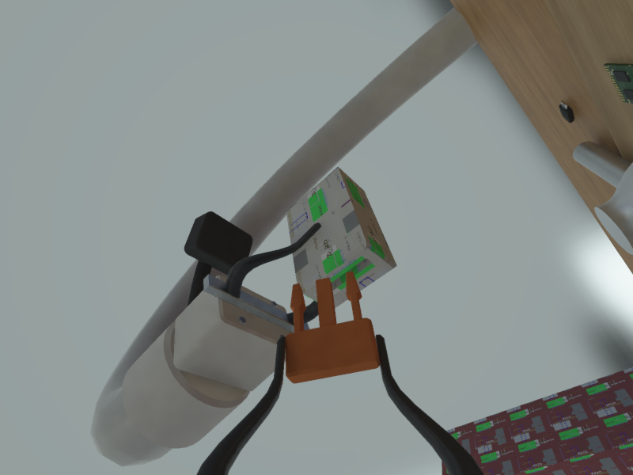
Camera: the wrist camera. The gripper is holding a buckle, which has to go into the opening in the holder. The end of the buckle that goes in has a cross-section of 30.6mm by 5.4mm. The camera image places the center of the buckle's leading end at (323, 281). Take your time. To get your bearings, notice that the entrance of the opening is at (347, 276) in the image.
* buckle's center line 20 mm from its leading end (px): (327, 320)
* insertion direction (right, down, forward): [-0.15, -0.66, 0.73]
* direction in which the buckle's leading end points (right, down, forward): [-0.07, -0.70, 0.71]
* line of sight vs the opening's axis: 49.9°
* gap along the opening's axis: 22.8 mm
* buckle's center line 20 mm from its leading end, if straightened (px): (332, 318)
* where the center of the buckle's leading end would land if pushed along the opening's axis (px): (316, 246)
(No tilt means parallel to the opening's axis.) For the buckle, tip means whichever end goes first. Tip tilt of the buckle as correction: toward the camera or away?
As correction, the tip should be tilted 1.7° away from the camera.
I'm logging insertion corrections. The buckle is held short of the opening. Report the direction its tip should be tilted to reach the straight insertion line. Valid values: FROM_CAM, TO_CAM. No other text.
FROM_CAM
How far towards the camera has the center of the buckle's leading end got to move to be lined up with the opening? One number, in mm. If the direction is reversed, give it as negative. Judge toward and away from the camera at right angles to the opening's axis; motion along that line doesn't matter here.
-27.4
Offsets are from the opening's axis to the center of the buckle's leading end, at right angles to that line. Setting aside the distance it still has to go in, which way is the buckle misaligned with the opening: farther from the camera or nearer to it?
Nearer
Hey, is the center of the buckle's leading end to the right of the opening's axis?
no
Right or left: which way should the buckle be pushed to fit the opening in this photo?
It should be pushed to the right.
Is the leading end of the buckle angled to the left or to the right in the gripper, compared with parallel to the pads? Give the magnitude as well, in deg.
left, 3.0°
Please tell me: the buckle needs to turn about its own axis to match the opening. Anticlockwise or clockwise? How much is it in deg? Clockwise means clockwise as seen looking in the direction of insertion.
anticlockwise, 27.1°
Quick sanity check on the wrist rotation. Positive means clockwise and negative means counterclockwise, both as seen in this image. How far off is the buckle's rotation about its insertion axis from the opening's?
27.1°
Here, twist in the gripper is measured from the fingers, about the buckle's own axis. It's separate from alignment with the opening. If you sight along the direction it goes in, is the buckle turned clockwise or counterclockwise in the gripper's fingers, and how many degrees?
Counterclockwise, 13.9 degrees
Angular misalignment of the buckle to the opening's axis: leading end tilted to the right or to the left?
right
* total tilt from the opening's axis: 5.6°
